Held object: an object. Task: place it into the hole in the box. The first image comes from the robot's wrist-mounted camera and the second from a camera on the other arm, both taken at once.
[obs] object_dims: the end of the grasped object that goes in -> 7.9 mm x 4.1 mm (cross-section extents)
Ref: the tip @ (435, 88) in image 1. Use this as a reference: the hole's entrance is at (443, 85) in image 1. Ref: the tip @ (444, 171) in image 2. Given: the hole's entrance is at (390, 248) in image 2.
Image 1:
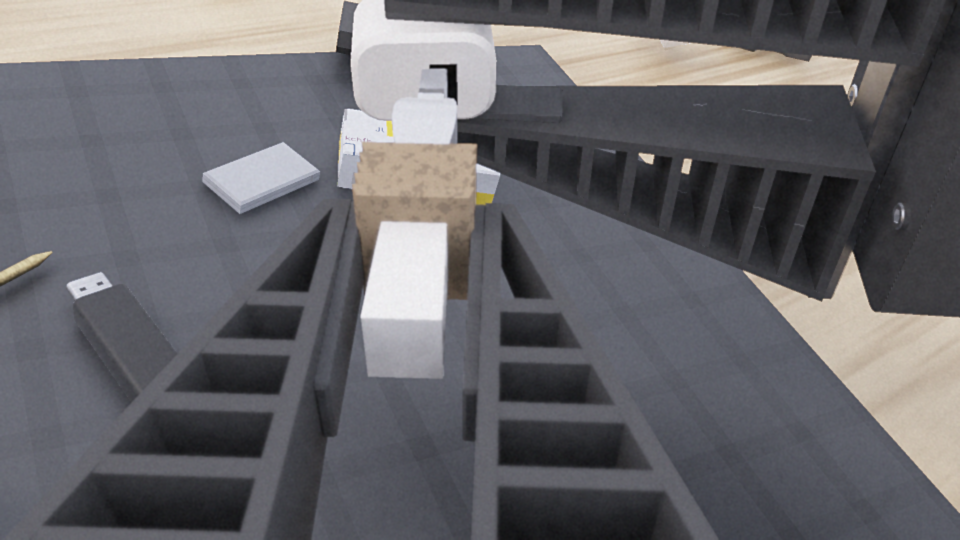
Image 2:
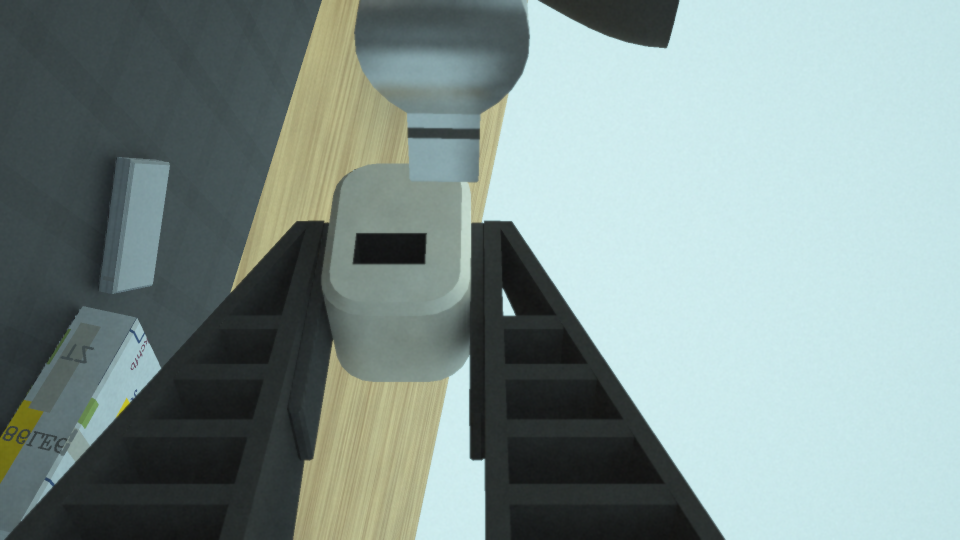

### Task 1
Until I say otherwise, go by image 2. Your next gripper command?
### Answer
Swing the object's back end 5 degrees towards the camera, pivoting on its tip. Move the object 7.3 mm left and 1.0 mm towards the camera. Then push it straight in.

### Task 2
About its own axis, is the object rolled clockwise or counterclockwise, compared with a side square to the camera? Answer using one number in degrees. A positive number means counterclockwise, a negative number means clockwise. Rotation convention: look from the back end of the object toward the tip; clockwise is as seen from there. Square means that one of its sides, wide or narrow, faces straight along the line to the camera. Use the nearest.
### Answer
-2
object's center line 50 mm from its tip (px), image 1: (409, 303)
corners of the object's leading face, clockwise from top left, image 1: (422, 67), (446, 68), (447, 108), (423, 108)
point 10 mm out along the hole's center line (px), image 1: (445, 117)
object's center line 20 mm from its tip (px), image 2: (443, 15)
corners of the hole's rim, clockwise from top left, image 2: (356, 233), (426, 233), (425, 264), (352, 264)
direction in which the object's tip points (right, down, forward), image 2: [-0.02, 0.70, 0.71]
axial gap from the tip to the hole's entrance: 11.8 mm
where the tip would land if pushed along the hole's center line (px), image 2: (447, 238)
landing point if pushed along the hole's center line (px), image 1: (433, 51)

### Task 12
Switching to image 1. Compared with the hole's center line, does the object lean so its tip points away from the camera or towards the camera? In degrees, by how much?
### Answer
away, 1 degree
